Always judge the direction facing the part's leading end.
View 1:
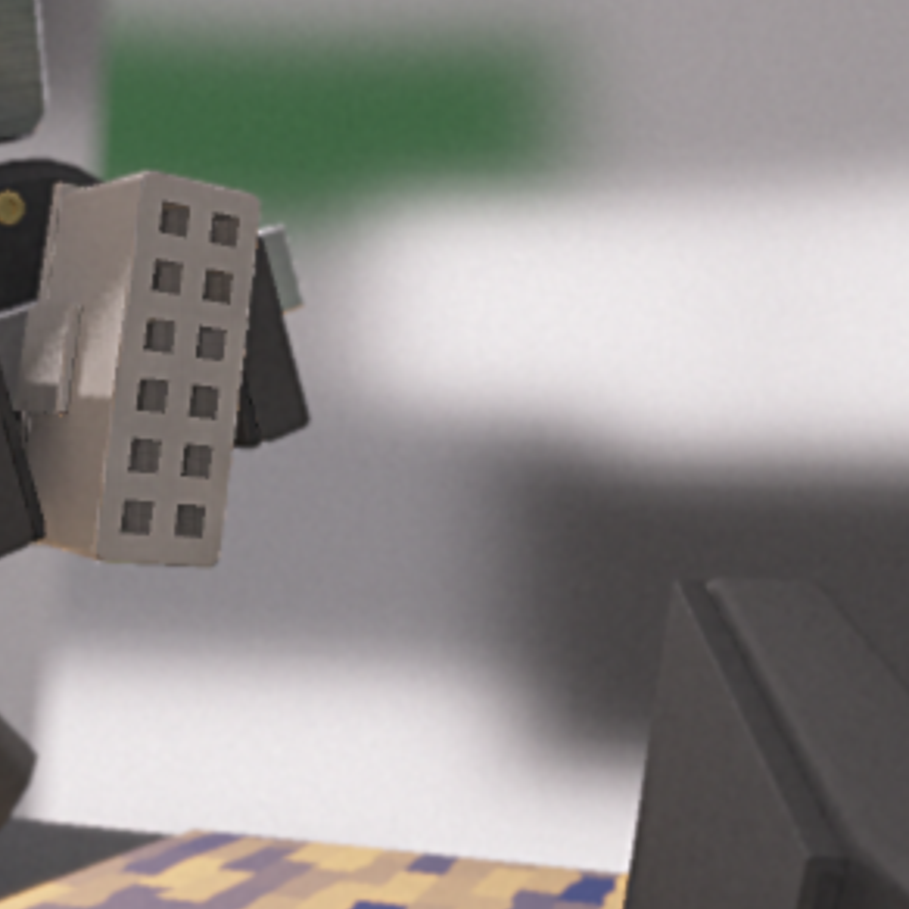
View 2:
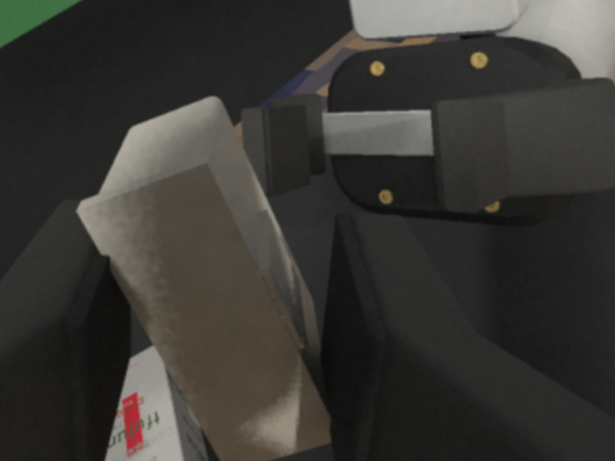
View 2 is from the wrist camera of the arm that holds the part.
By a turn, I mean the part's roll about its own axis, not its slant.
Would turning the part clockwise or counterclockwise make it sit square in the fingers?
counterclockwise

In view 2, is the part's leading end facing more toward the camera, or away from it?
away

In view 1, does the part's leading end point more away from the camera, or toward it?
toward

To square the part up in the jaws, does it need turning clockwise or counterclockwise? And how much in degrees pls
counterclockwise, 25°
